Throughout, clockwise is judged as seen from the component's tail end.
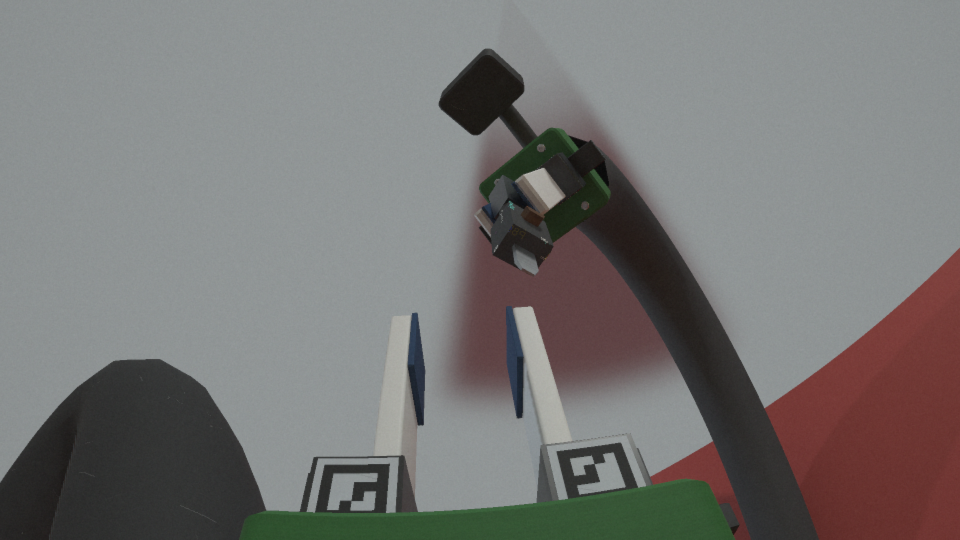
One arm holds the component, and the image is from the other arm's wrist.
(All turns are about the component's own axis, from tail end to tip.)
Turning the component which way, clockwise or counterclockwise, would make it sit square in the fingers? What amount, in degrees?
counterclockwise, 17°
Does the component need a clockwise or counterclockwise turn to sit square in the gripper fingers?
counterclockwise
